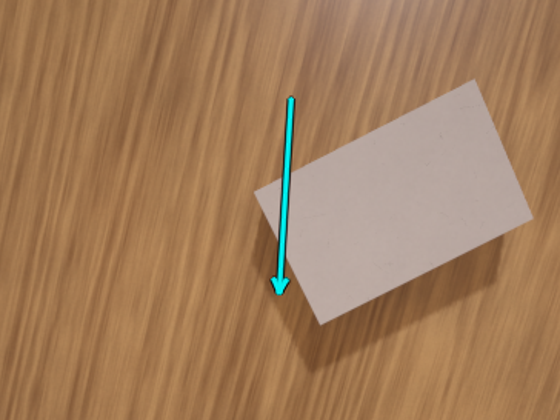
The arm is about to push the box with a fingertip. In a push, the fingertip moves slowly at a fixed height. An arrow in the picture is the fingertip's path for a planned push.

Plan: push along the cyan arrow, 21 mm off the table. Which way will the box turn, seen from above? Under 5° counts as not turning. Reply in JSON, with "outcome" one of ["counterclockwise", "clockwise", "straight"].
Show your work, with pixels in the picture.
The push goes from (291, 99) to (279, 292).
In the picture, it goes mostly down.
The center of mass is at (389, 210). Projected to the push's height, it's at (393, 207).
The push's line passes left of the center of mass.
Pushing down, left of the center of mass, turns it counterclockwise.
Answer: {"outcome": "counterclockwise"}
